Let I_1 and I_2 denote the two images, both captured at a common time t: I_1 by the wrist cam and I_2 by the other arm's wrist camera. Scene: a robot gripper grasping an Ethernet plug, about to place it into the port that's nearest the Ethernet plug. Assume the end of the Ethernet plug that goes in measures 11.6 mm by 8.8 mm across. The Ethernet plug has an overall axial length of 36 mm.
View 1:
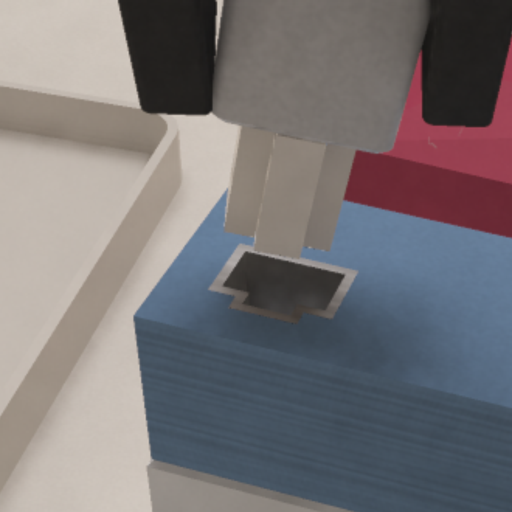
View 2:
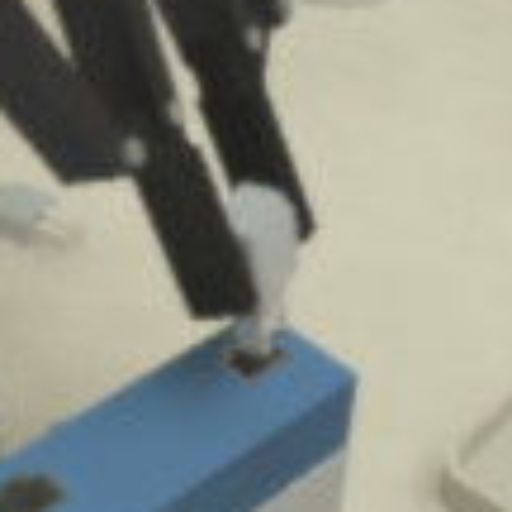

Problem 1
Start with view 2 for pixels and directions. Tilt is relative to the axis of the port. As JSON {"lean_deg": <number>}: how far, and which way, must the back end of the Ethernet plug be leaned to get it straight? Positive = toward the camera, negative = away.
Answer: {"lean_deg": -8}
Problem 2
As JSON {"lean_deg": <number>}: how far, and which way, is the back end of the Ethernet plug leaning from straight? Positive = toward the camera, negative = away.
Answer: {"lean_deg": 8}
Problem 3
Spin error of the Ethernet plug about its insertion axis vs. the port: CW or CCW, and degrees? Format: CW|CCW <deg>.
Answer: CCW 19
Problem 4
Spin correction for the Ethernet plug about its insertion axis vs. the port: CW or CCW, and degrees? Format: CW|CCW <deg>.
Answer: CW 19
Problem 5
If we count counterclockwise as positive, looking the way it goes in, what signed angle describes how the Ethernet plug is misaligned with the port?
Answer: 19°
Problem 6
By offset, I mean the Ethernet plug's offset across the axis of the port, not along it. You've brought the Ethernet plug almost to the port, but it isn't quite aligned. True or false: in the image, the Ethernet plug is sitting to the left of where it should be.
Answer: False
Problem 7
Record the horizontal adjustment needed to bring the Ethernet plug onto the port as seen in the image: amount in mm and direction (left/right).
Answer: 1.2 mm left
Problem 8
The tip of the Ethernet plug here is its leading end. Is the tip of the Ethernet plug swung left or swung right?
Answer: It's swung right.
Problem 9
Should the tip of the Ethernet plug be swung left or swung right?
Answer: It should be swung left.
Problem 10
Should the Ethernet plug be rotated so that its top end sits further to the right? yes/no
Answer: yes
